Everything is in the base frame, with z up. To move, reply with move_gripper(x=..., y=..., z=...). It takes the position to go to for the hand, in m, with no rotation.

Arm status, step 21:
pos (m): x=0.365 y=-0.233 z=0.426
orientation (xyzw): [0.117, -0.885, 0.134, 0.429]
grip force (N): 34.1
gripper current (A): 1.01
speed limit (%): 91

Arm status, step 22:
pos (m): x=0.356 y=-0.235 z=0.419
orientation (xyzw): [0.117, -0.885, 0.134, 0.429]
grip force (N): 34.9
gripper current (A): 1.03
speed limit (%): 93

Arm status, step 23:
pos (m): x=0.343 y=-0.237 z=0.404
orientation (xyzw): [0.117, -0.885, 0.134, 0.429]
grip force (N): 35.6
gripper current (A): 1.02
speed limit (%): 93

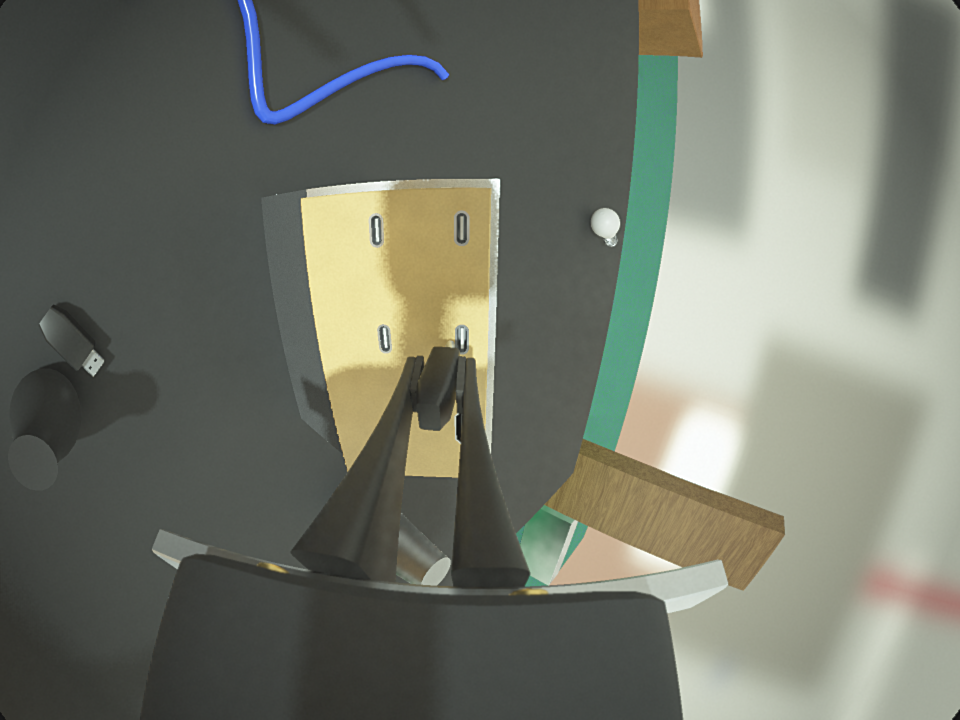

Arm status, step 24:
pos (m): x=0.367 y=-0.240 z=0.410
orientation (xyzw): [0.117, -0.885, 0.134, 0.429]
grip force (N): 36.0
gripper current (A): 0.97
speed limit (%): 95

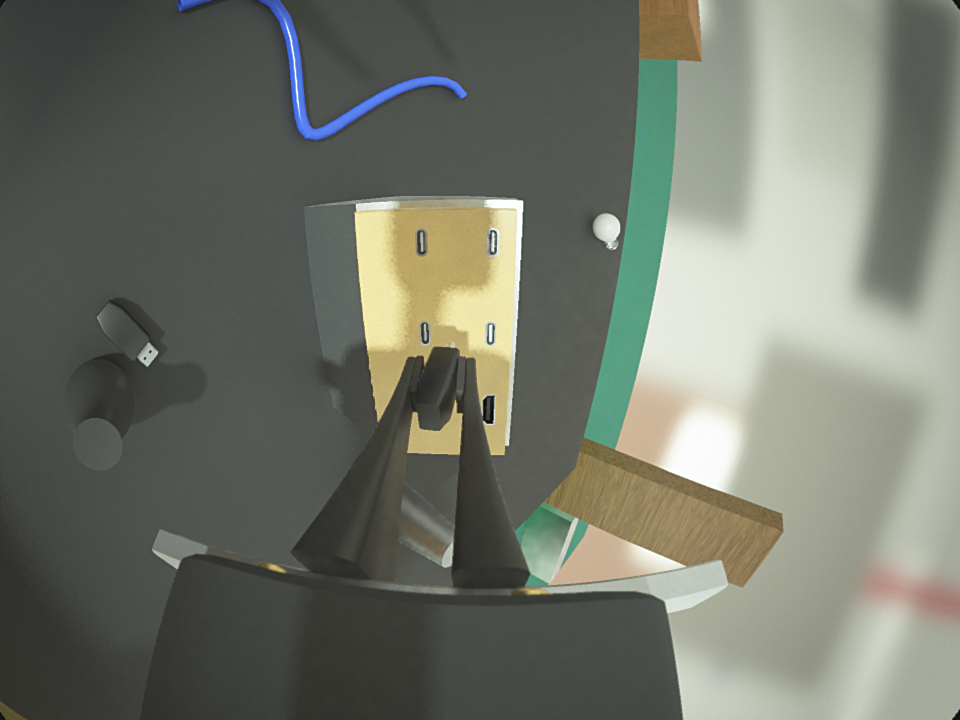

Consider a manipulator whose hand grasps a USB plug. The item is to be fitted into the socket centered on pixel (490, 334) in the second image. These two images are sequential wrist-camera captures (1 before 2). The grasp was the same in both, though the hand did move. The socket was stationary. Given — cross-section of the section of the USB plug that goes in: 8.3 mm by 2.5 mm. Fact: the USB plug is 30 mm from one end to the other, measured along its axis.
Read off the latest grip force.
36.0 N
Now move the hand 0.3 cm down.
move_gripper(x=0.367, y=-0.240, z=0.407)
